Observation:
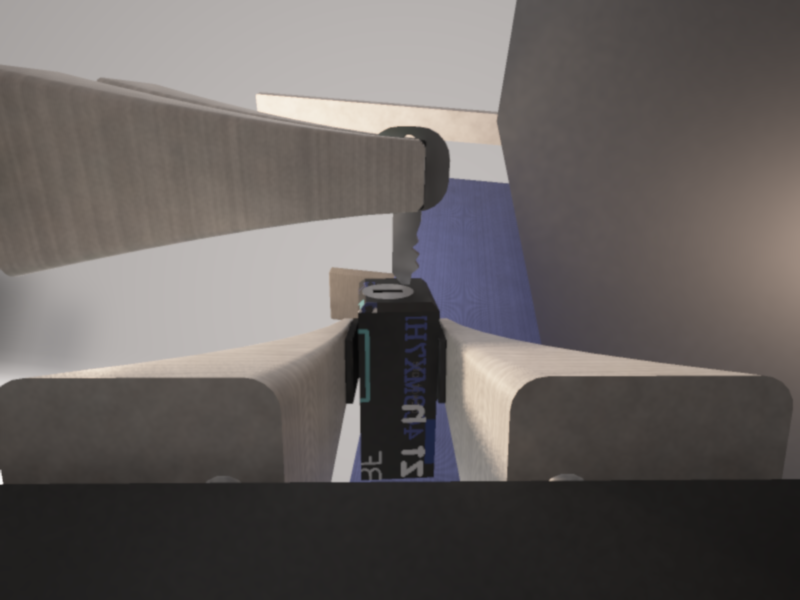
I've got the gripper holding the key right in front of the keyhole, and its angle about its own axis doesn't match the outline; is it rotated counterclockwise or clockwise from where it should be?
It's rotated 11° clockwise from where it should be.

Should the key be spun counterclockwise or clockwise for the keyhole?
Counterclockwise

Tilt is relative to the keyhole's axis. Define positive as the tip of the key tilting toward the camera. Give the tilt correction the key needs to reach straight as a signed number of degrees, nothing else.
3

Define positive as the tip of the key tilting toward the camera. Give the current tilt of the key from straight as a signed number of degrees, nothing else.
-3

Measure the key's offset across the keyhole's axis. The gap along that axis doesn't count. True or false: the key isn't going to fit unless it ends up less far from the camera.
True

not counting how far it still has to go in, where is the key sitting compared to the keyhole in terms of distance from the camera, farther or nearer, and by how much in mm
farther, 4.2 mm

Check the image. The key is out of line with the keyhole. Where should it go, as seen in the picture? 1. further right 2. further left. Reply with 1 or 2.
2
